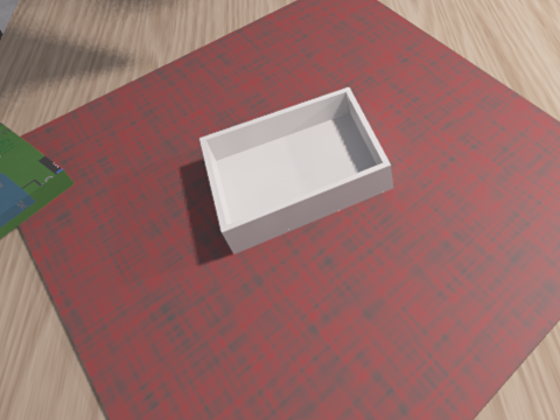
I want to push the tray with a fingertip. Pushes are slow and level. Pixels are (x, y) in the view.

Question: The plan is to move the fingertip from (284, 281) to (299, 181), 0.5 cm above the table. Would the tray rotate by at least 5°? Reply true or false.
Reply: false
